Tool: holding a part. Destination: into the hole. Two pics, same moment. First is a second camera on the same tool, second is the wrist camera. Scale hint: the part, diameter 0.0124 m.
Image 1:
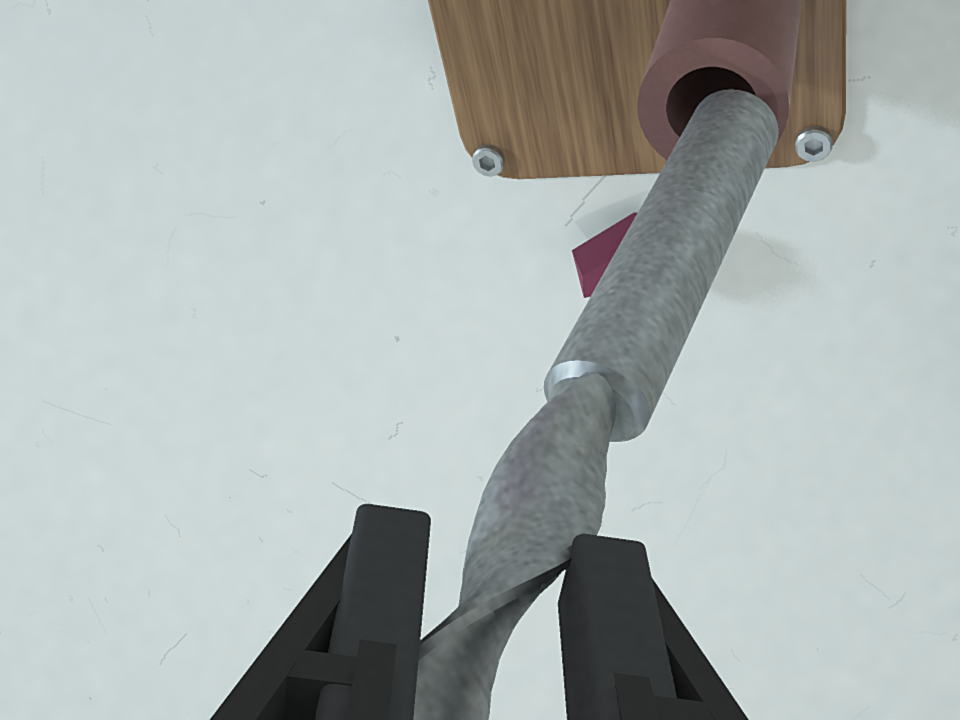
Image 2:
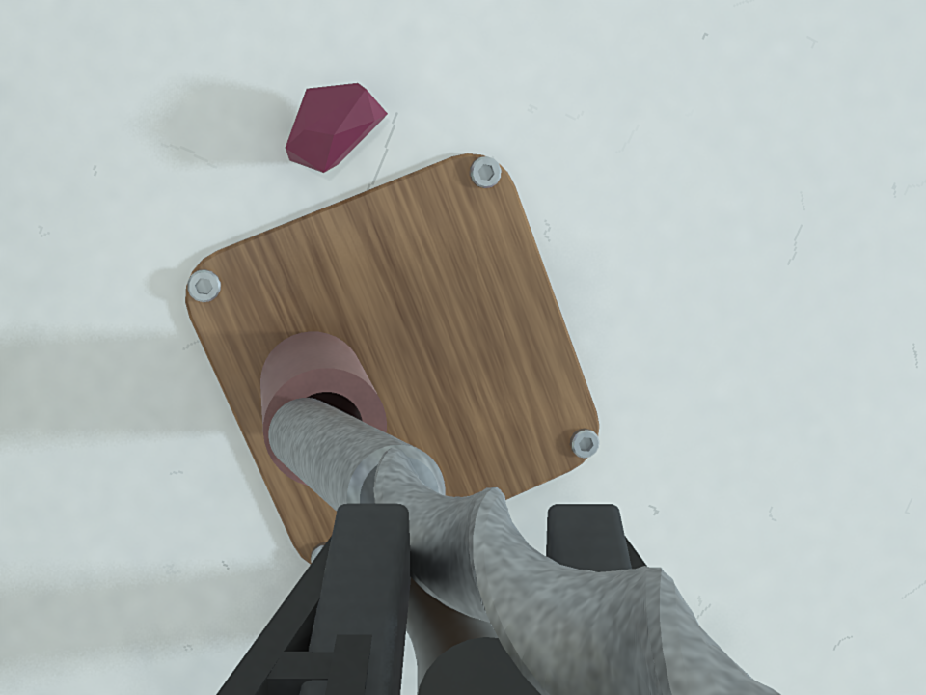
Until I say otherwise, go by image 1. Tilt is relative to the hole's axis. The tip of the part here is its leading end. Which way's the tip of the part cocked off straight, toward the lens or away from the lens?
Toward
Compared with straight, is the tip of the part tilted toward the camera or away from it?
The tip is tilted 5.7° toward the camera.
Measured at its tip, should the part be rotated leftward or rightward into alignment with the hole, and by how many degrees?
Leftward, 9.1°
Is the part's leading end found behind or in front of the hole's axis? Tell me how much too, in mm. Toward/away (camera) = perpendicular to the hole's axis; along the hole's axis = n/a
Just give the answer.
behind, 0.5 mm
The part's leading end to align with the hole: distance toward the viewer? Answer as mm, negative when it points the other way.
+0.5
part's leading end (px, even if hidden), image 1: (737,123)
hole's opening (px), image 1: (711,109)
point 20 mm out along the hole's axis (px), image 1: (695,179)
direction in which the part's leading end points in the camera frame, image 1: [0.42, -0.66, 0.62]
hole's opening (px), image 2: (325,428)
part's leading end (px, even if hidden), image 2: (303,432)
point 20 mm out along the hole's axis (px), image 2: (334,460)
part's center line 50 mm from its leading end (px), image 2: (378,483)
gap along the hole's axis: 2.1 mm
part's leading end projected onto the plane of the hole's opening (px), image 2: (302,429)
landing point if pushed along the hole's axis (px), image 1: (738,116)
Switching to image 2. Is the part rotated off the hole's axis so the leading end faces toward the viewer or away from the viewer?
away
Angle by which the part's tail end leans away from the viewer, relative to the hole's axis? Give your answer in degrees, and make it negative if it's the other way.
-4.9
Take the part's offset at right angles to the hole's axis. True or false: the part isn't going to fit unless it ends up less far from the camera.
False
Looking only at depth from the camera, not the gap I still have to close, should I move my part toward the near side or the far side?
Toward the far side.
